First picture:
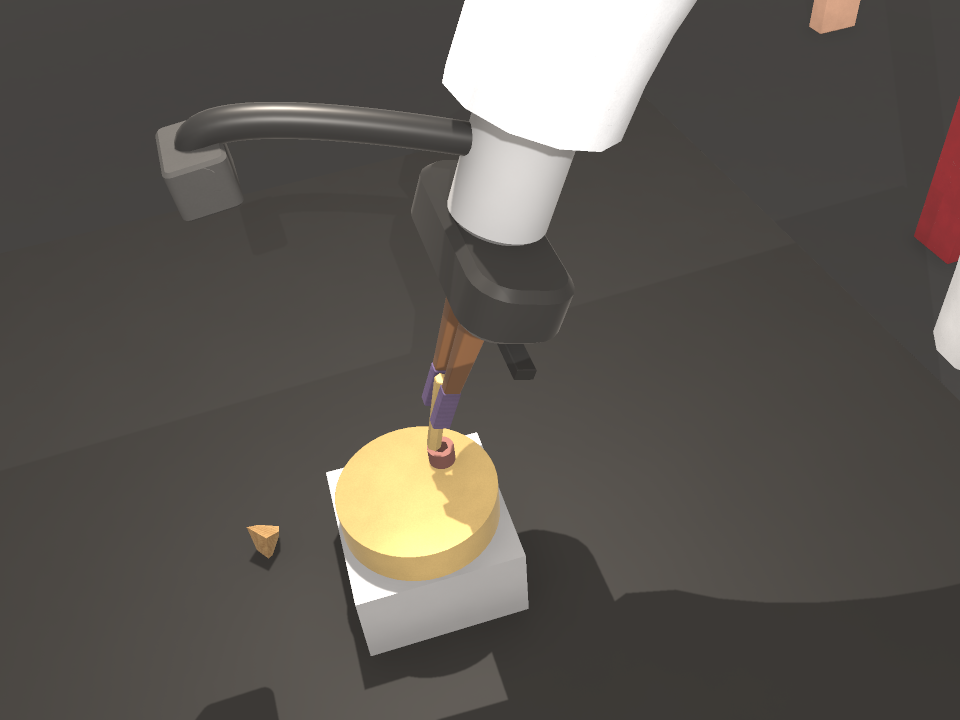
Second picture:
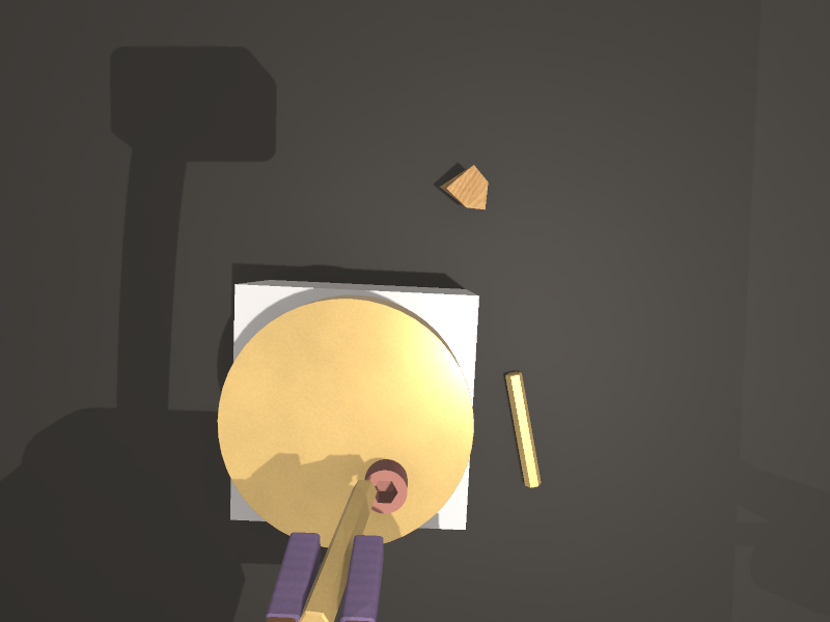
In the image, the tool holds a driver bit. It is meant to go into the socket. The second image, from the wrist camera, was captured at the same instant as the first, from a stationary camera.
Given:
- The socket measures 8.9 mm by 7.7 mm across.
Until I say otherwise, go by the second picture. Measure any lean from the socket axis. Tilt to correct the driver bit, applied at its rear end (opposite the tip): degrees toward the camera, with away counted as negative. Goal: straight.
9°
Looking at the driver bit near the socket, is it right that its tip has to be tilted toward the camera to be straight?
No
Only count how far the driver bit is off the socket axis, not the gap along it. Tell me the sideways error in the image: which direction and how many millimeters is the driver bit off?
Left, 6.5 mm
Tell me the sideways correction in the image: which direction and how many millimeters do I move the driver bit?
Right, 6.5 mm
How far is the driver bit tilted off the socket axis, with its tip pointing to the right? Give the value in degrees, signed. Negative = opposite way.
+6
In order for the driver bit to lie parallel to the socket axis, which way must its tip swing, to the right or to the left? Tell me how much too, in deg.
left, 6°
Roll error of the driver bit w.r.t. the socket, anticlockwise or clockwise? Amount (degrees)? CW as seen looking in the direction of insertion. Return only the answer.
anticlockwise, 1°
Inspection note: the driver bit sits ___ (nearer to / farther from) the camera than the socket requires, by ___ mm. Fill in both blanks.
Nearer to, 3.8 mm
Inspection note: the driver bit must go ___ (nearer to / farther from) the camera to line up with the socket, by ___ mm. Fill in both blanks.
Farther from, 3.8 mm
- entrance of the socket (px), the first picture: (440, 446)
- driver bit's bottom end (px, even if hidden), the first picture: (433, 445)
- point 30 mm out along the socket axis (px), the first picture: (435, 410)
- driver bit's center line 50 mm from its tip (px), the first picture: (441, 387)
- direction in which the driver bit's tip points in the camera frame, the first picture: [-0.11, 0.67, 0.74]
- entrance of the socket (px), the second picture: (384, 492)
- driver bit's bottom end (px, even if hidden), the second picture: (365, 489)
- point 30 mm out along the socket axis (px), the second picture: (379, 535)
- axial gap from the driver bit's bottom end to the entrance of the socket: 9.2 mm
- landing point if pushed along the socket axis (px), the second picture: (367, 478)
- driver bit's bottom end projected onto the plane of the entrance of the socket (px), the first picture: (435, 456)
